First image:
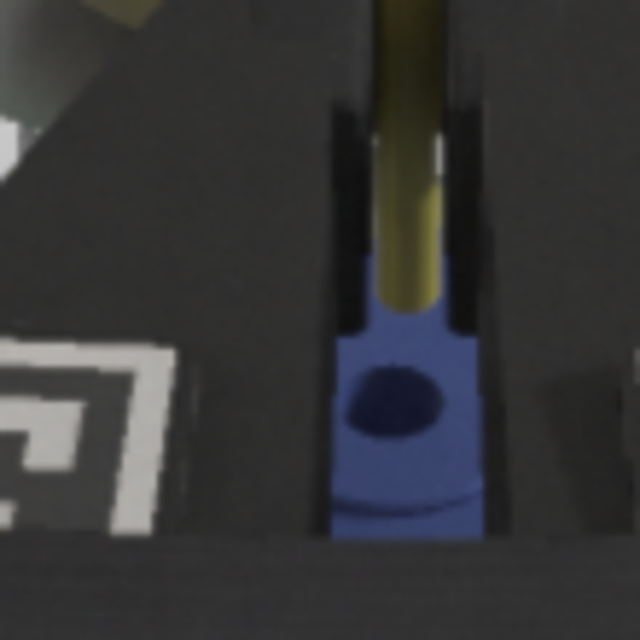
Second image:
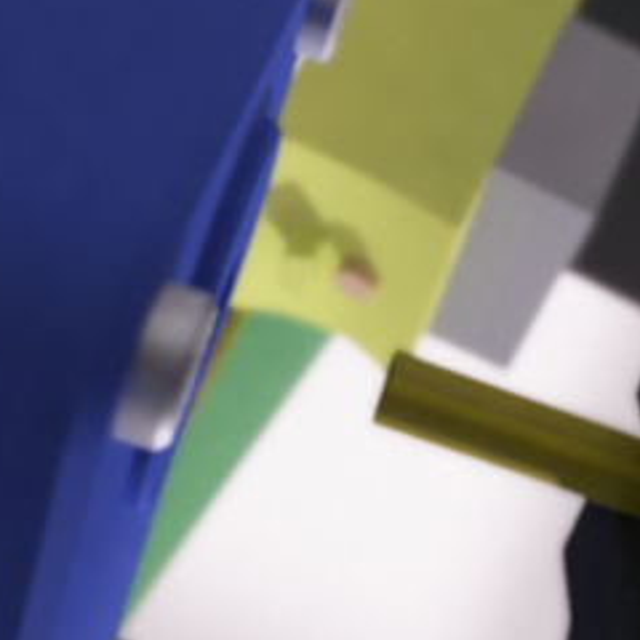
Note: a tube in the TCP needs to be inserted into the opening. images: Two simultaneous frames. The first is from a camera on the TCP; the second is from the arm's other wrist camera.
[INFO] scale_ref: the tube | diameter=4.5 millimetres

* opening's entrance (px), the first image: (391, 401)
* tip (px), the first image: (407, 293)
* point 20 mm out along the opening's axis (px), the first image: (389, 201)
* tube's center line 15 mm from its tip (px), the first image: (407, 133)
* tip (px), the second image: (384, 386)
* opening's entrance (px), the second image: (216, 319)
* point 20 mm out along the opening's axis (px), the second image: (568, 444)
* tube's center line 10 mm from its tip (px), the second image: (549, 445)
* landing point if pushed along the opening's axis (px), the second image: (216, 327)
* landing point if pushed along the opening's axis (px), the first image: (407, 383)
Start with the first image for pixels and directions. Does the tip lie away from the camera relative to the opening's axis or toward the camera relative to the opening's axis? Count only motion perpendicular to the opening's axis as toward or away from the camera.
away
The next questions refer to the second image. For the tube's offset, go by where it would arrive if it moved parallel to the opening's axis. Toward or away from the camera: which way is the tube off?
Away from the camera
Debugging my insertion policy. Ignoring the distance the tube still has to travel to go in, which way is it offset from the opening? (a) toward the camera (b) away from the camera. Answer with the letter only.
b
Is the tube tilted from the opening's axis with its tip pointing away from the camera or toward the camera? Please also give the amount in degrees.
0.0°
